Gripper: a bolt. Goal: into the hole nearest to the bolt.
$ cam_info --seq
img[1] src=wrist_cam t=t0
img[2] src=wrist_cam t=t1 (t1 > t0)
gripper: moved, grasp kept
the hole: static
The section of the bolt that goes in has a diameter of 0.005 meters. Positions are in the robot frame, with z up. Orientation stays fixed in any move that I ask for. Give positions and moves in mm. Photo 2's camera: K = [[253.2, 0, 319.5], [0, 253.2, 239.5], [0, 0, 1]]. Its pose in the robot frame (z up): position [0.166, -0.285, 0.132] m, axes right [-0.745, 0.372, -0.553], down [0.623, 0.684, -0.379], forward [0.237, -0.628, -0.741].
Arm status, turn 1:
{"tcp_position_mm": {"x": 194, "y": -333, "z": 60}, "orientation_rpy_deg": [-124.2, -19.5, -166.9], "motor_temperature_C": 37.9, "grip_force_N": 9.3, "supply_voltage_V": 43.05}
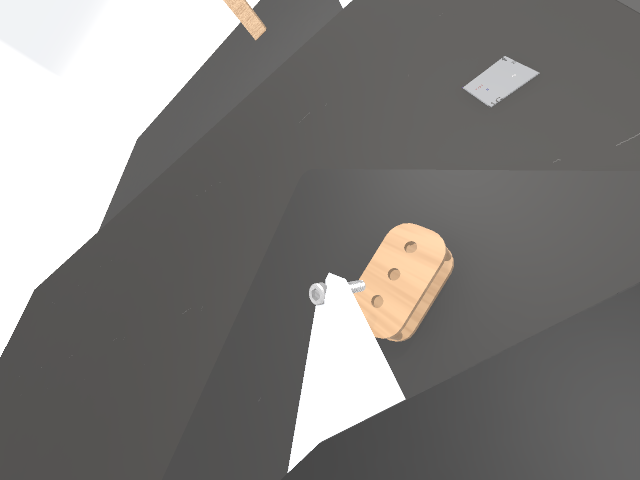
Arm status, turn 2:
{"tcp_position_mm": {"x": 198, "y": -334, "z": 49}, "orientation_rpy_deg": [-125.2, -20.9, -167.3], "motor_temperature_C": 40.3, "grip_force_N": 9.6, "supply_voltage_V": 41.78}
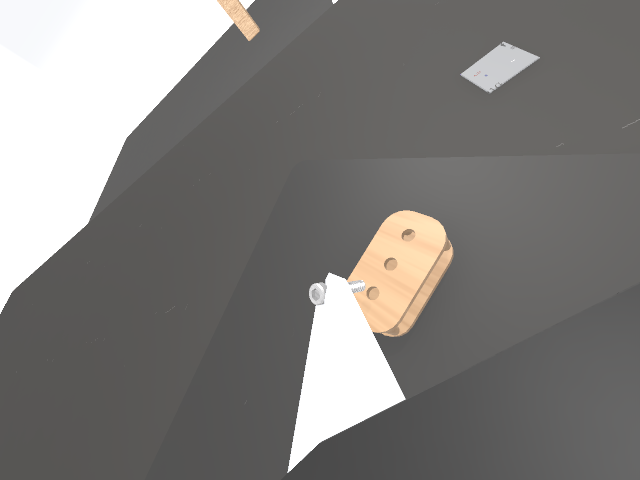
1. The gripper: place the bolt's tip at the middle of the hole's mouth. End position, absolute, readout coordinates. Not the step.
{"x": 198, "y": -334, "z": 36}
